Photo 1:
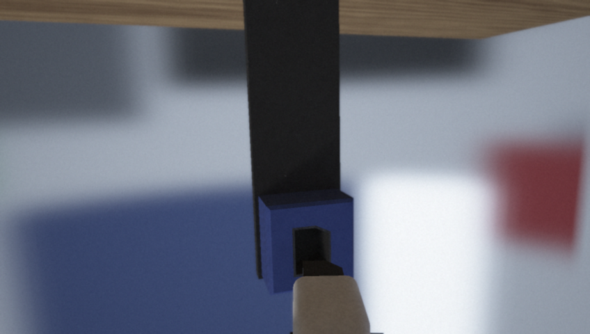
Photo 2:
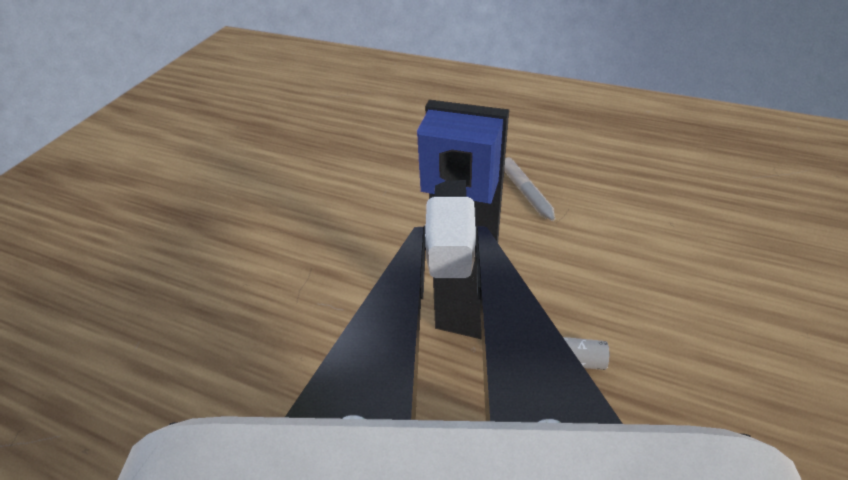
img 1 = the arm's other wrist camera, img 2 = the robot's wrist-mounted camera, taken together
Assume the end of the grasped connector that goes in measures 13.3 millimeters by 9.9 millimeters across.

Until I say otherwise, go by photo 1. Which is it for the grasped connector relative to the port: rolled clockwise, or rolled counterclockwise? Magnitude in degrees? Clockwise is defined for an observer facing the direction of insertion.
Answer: 0.0°
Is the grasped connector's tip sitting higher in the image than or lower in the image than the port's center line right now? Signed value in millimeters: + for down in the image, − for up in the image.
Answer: 2
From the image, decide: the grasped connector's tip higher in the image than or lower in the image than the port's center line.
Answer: lower
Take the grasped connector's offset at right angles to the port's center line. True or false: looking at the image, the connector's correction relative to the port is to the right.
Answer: True
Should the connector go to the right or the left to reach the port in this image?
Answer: The right
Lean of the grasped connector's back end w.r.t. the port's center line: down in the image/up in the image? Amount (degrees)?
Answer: down, 2.6°
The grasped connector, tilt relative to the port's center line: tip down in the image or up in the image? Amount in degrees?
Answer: up, 2.6°
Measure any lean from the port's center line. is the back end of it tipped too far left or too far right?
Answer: left
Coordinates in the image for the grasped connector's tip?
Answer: x=322, y=284
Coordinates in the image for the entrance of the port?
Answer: x=312, y=250
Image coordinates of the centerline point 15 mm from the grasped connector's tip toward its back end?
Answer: x=327, y=320
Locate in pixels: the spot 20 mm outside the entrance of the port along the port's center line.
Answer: x=336, y=280
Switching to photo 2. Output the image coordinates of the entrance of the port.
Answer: x=455, y=167
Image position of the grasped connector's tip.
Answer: x=450, y=196
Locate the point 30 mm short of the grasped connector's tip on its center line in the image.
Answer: x=450, y=261
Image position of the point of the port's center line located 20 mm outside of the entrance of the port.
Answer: x=439, y=204
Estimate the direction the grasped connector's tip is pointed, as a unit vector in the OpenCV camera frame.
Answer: [0.04, -0.69, 0.72]
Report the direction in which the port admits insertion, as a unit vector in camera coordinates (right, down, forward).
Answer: [0.30, -0.69, 0.66]
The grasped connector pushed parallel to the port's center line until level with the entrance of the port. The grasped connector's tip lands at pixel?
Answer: x=463, y=164
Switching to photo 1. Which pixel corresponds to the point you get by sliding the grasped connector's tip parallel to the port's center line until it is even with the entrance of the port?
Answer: x=303, y=257
